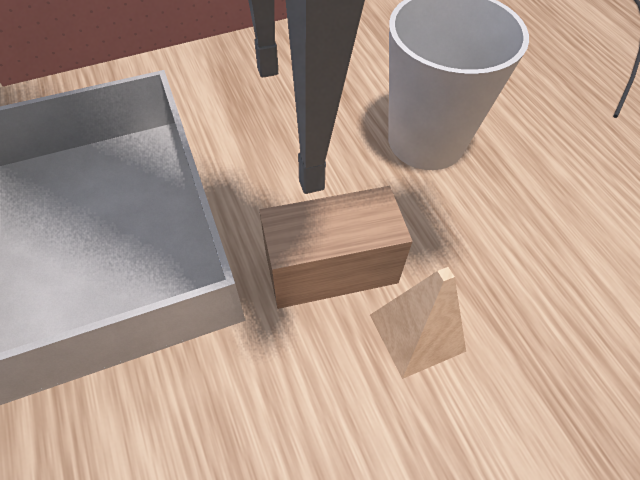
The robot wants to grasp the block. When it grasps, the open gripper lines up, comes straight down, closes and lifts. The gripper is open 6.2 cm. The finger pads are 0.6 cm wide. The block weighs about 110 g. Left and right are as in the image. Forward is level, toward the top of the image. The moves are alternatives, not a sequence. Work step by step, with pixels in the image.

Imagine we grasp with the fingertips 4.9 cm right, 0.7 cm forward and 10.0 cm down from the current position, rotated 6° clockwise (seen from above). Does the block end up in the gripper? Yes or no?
Open fingertips: [362, 198] and [388, 282]
Their height above the table: 3.6 cm
Way in: clear.
The fingers overlap it by 1.6 cm from their tips.
Width at the pads: 4.1 cm
Once gripped, the pads press on it head-on.
Weight: about 110 g
Center of mass: [332, 248], 2.5 cm horizontally from the middle of where it's gripped
The pads can hold that.
Answer: Yes

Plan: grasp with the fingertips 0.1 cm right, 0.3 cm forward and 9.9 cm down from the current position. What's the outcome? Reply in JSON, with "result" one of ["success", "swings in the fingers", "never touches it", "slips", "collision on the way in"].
Open fingertips: [282, 202] and [309, 286]
Their height above the table: 3.7 cm
Way in: clear.
The fingers overlap it by 1.5 cm from their tips.
Width at the pads: 4.2 cm
Once gripped, the pads press on it about 5° from head-on.
Weight: about 110 g
Center of mass: [332, 248], 2.3 cm horizontally from the middle of where it's gripped
The pads can hold that.
Answer: {"result": "success"}
